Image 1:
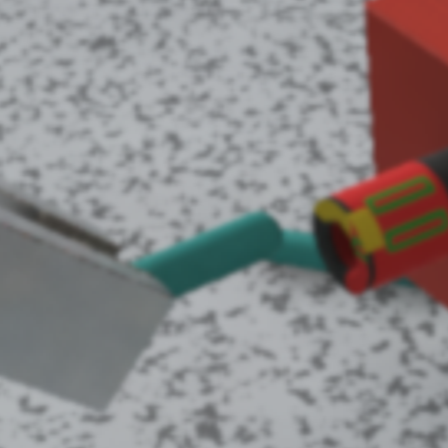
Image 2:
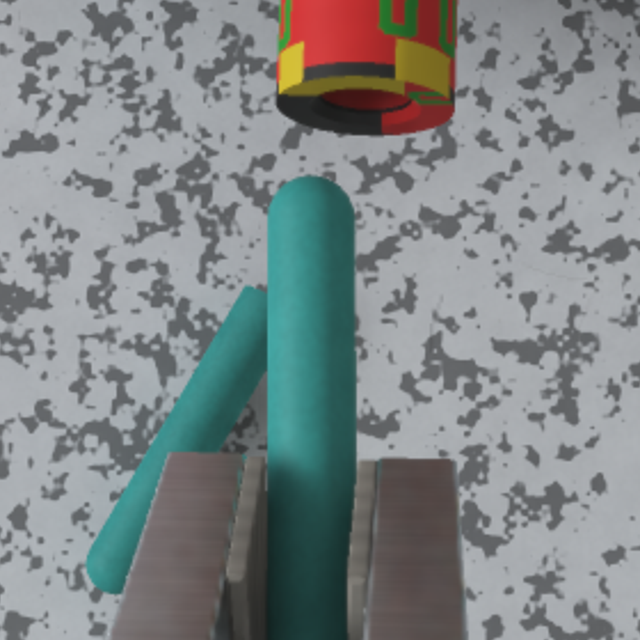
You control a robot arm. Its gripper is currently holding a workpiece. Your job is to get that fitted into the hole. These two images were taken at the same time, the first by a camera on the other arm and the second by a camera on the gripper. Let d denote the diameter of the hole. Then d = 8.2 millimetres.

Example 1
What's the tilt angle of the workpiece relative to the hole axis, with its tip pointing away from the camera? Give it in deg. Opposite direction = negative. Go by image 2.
0
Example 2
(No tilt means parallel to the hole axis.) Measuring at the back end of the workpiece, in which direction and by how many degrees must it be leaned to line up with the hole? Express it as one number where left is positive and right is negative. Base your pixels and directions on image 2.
+2°
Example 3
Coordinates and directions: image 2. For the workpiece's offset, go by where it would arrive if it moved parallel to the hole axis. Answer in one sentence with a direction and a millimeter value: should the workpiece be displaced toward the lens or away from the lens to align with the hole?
It should be displaced 4.4 mm away from the lens.
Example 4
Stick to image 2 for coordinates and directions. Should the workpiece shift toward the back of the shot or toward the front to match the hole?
Toward the back
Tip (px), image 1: (278, 227)
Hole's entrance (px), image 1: (339, 247)
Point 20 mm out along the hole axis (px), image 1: (225, 294)
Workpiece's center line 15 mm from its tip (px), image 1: (193, 264)
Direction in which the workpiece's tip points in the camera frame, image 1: [0.79, -0.43, 0.44]
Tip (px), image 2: (311, 177)
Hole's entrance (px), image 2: (365, 107)
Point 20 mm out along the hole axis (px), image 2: (357, 333)
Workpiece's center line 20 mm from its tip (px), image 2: (311, 413)
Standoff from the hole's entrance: 7.8 mm
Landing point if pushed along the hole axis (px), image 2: (314, 87)
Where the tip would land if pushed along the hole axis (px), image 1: (322, 209)
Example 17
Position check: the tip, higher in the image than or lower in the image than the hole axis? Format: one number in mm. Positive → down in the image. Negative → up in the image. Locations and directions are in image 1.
-6.2
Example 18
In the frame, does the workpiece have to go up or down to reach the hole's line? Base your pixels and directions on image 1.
It has to go down in the frame.
